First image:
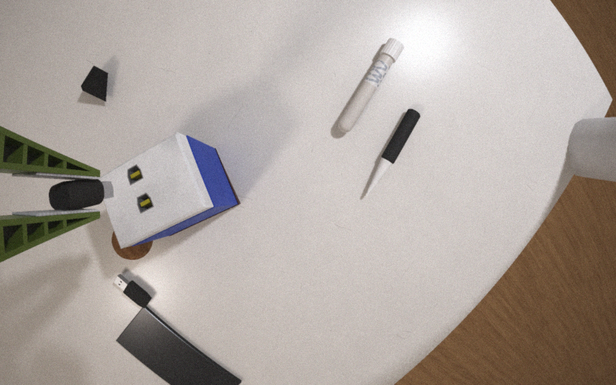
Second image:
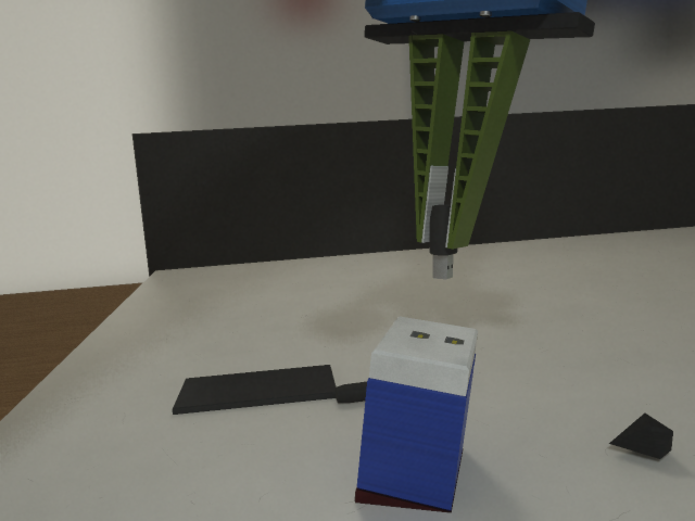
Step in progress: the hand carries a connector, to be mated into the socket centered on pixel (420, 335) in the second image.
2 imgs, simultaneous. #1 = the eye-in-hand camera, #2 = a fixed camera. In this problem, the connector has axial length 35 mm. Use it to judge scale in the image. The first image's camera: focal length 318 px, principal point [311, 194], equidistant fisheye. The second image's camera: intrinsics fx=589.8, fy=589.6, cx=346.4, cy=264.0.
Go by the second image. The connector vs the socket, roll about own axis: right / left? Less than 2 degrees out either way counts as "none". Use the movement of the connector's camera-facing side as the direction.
left
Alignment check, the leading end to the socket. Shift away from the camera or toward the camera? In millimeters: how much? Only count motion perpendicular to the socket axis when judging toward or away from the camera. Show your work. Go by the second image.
The second image: leading end at [443, 277], socket at [420, 335]
The first image: leading end at [106, 189], socket at [144, 202]
Let g be the gap along the axis, d the offset away from the second image's camera, and s the offset to the right in the second image
s ≈ 7.8 mm
In the second image it looks 29.1 mm out along the axis: 0.95 g + 0.31 d = 29.1
In the first image it looks 18.3 mm out along the axis: 0.5 g + 0.77 d + 0.39 s = 18.3
Solving: g = 30.7 mm, d = -0.1 mm
So: away, 0.1 mm
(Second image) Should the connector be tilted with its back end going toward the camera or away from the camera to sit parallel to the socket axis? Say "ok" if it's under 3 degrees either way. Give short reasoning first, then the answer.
If it were straight, the connector would be seen about 78° from end-on
It's seen about 78° from end-on
Its back end leans 78 - 78 = 0°
So: ok
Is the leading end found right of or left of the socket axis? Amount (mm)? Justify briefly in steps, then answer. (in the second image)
Leading end at [443, 277], socket at [420, 335]
Gap along the axis ≈ 30.8 mm
Pushed straight in, it lands at [435, 337]
Its miss has a component of 15.8 px right
Scale that way ≈ 2.03 px/mm
Offset = 15.8 / 2.03 = 7.8 mm
So: right, 7.8 mm
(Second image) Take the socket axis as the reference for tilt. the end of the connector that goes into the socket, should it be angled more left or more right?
left
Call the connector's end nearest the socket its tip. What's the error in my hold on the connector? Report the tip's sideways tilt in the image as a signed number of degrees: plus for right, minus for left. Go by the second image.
6°
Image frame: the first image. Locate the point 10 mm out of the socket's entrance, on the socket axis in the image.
[135, 203]
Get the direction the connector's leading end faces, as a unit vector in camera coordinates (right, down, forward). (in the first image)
[-0.04, -0.10, 0.99]
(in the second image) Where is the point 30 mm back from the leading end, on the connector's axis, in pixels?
[443, 216]
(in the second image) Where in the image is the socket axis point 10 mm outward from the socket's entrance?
[422, 316]
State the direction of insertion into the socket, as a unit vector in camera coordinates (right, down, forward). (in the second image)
[-0.09, 0.97, 0.21]
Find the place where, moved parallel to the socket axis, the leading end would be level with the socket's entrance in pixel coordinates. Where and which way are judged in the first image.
[138, 189]
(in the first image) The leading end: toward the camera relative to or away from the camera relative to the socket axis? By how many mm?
away, 3.5 mm
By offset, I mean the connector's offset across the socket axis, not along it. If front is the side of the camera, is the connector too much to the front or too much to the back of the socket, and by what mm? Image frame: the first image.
Too much to the back, 3.5 mm.
